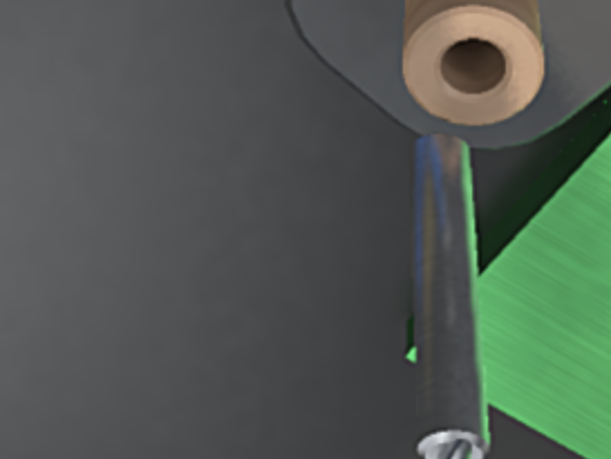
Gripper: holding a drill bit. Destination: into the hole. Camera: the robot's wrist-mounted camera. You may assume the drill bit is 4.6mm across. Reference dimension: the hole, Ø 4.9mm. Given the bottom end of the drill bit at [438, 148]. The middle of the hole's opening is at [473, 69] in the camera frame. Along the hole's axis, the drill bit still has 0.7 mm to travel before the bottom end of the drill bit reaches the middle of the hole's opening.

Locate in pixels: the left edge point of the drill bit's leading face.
[414, 148]
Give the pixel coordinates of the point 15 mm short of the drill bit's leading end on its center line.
[447, 322]
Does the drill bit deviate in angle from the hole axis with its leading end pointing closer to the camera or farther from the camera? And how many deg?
17 deg closer
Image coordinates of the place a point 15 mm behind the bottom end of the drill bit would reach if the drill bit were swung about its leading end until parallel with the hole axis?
[438, 278]
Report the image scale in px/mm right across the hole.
13.6
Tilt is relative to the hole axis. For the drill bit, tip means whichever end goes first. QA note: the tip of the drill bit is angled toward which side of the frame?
Left
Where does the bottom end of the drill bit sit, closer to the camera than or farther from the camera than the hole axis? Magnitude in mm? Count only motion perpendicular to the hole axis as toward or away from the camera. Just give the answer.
6.5 mm farther
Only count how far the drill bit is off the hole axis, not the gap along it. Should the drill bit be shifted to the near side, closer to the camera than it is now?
Yes
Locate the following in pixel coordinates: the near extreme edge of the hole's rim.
[472, 41]
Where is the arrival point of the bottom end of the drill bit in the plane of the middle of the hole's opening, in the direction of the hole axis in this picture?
[438, 142]
